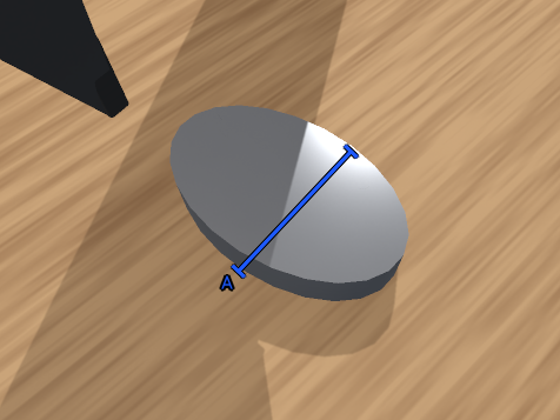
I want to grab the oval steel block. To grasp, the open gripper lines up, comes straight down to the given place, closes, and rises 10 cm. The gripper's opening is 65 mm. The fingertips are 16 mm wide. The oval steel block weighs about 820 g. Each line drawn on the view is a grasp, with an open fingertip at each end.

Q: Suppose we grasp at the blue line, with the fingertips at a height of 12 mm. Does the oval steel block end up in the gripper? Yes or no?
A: Yes
